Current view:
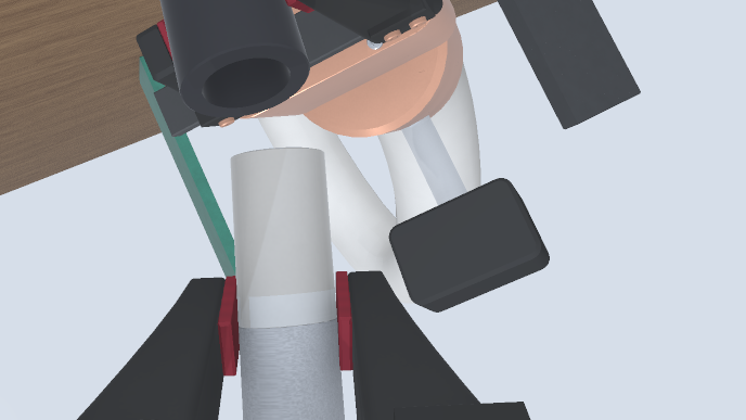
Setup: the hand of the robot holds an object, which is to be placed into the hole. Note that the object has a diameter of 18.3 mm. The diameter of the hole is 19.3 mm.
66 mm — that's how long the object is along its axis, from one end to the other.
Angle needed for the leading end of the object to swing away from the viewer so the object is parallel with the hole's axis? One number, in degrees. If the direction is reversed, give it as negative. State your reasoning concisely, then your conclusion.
If it were straight, the object would be seen about 66° from end-on
It's seen about 81° from end-on
Its back end leans 81 - 66 = 15° away from the viewer, so its leading end points toward the viewer
Final answer: +15

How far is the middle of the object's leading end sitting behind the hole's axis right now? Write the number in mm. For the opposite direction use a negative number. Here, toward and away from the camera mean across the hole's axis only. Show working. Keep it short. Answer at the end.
Leading end at (277, 154), hole at (246, 84)
Gap along the axis ≈ 20.4 mm
Pushed straight in, it lands at (253, 68)
Its miss has a component of 13.7 px toward the viewer
Scale that way ≈ 2.48 px/mm
Offset = 13.7 / 2.48 = 5.5 mm
Final answer: -5.5

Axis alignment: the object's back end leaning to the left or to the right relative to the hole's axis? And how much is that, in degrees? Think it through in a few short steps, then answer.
Leading end at (277, 154)
30 mm back along its center line: (287, 313)
If it were straight, that would be at (319, 304)
The difference has a component of 33.3 px to the left
At about 5.57 px/mm, that's 33.3 / 5.57 = 6.0 mm
Its back end leans asin(6.0 / 30) = 12° that way, so its leading end points to the right
Final answer: 12° left

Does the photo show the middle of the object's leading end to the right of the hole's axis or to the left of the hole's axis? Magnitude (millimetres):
2.3 mm right

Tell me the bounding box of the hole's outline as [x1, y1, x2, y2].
[202, 57, 289, 107]

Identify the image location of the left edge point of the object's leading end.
(230, 157)

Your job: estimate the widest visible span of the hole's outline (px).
90

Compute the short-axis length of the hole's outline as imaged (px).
46

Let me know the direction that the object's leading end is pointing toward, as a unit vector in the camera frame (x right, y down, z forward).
[-0.08, -0.98, 0.19]

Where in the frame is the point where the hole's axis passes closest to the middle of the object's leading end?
(269, 168)
